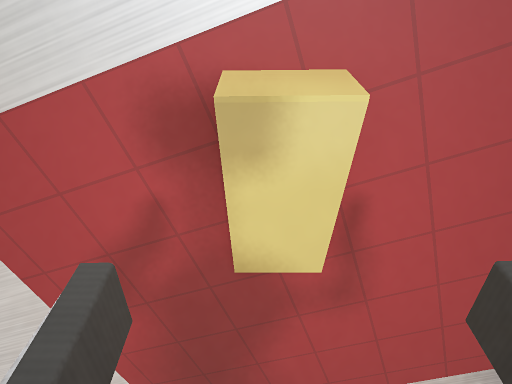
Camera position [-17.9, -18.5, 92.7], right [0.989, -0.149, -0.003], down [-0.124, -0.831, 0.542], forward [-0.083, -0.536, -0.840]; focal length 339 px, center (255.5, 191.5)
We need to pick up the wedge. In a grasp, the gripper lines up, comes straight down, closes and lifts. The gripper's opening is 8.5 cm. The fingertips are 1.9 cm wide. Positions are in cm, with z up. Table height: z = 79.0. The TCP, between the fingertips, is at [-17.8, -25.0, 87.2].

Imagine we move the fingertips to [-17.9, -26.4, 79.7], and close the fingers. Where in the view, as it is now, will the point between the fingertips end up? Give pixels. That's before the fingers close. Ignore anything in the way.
[281, 181]

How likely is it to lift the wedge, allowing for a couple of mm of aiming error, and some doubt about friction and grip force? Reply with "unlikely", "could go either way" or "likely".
likely

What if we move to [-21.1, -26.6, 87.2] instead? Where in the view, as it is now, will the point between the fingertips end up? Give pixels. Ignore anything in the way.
[184, 342]

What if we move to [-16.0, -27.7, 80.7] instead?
[330, 213]

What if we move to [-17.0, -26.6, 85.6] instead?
[324, 284]

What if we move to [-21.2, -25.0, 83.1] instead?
[189, 211]
